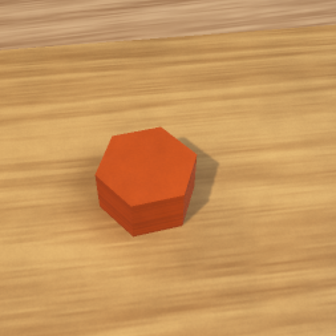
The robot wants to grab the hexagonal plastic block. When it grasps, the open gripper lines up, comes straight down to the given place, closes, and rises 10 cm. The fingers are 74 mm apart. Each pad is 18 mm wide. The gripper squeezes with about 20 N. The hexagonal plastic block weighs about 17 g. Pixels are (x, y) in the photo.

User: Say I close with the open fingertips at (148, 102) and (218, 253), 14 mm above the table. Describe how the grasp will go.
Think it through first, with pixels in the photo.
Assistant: Way in: clear.
The fingers overlap it by 6 mm from their tips.
Width at the pads: 32 mm
Once gripped, the pads press on it head-on.
Weight: about 17 g
Center of mass: (147, 180), 11 mm horizontally from the middle of where it's gripped
The pads can hold that.
Answer: It's held firmly, and lifts cleanly.
